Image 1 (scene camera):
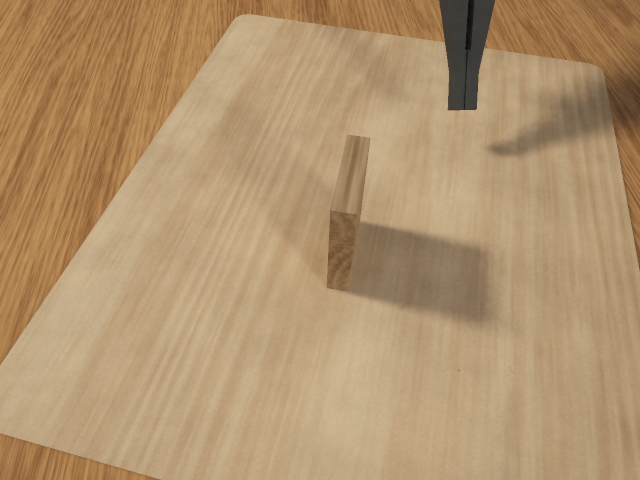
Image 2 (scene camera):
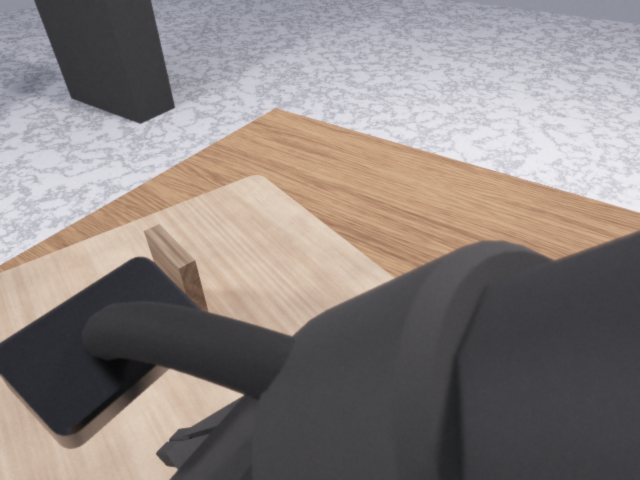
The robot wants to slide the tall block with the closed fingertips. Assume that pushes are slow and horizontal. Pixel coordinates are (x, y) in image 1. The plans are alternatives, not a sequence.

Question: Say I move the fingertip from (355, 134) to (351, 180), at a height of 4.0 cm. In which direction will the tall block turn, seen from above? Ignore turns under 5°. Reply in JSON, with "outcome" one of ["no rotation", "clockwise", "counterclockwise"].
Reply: {"outcome": "no rotation"}

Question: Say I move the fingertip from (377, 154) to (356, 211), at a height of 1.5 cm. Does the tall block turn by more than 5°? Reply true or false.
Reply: false

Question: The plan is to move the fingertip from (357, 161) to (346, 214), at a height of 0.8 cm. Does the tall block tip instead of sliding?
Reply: No
